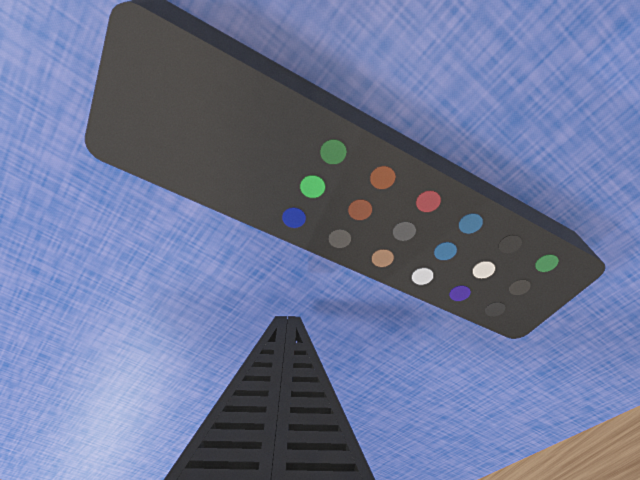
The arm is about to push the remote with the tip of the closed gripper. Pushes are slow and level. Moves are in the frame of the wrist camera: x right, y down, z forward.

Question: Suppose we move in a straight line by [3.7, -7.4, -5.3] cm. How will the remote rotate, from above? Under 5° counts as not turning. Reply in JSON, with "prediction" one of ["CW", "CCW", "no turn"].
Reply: {"prediction": "CW"}

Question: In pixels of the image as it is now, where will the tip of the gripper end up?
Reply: [414, 76]

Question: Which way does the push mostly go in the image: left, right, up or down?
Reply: up
